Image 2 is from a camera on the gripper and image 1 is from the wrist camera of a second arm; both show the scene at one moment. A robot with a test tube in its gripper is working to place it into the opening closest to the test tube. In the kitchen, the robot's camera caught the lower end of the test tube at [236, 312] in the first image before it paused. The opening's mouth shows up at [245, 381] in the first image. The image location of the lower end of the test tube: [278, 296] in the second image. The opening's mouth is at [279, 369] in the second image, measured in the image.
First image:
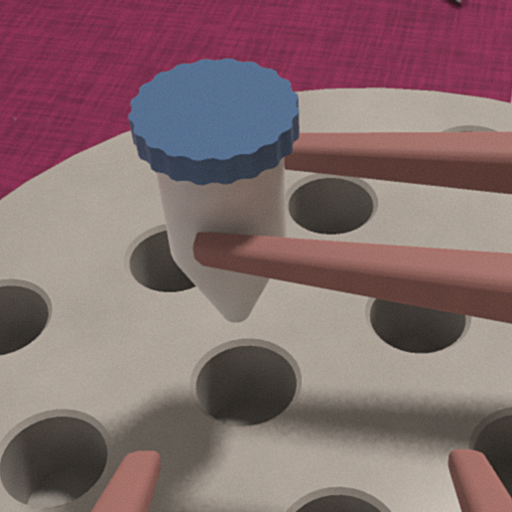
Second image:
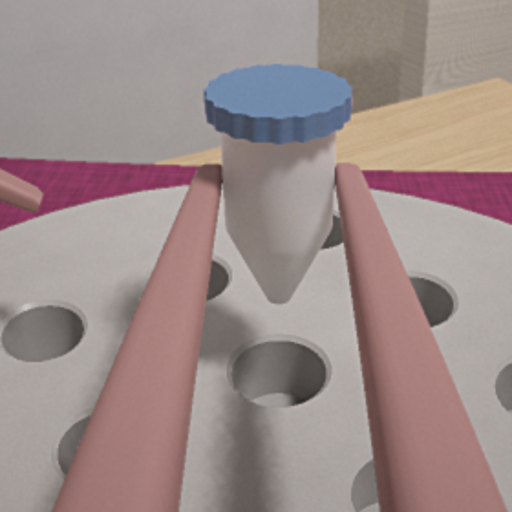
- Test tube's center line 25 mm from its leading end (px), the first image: [228, 238]
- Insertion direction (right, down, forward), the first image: [0.02, 0.61, 0.79]
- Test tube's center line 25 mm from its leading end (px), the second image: [278, 218]
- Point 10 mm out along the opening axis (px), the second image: [279, 344]
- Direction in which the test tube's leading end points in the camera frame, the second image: [0.01, 0.92, 0.40]
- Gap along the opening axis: 27.5 mm
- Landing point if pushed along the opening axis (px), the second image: [279, 367]
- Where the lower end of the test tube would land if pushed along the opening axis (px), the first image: [243, 380]
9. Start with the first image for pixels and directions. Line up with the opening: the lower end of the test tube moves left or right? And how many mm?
0.5 mm right
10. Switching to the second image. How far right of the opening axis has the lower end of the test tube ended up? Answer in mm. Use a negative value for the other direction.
0.0
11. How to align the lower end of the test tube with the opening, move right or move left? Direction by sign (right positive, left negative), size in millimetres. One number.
0.0
